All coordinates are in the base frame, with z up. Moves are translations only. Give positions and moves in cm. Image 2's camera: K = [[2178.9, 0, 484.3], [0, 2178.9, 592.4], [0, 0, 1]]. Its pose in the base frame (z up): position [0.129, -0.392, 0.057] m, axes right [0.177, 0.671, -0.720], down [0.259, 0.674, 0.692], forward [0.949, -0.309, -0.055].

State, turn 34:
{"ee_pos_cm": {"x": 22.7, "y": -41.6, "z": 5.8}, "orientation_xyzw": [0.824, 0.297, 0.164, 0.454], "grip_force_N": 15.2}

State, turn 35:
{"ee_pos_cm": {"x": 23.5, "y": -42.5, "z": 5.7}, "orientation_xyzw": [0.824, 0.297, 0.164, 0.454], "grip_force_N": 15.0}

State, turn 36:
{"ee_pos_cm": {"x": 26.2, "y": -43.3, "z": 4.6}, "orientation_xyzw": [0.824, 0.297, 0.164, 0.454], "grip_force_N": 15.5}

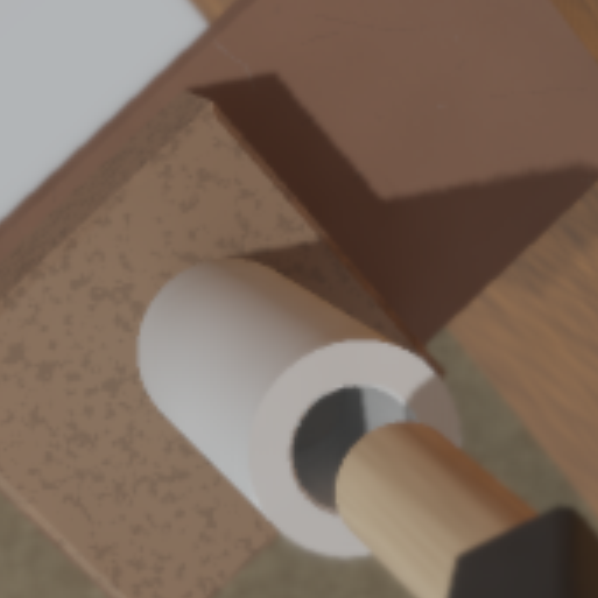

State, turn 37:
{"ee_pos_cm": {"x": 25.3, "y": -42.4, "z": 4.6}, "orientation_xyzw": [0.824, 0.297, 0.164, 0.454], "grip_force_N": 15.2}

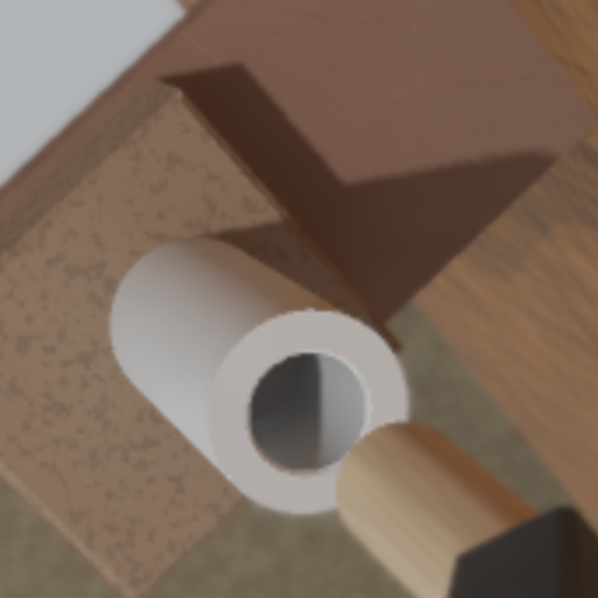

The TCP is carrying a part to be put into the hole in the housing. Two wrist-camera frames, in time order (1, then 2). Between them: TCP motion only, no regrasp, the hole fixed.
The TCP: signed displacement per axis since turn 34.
{"x": 2.6, "y": -0.8, "z": -1.2}

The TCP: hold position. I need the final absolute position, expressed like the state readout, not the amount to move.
{"x": 25.3, "y": -42.4, "z": 4.6}

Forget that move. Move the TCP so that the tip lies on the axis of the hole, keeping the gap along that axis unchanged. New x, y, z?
{"x": 25.3, "y": -42.4, "z": 4.6}
